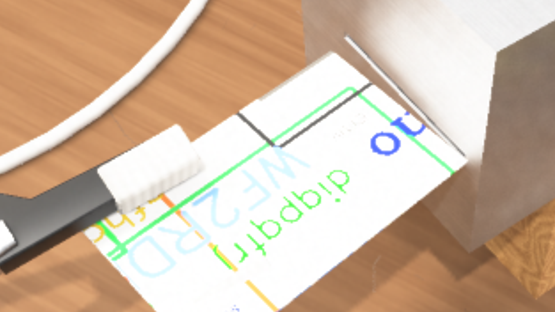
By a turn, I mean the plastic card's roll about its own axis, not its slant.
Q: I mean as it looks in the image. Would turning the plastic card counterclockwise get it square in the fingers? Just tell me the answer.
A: no
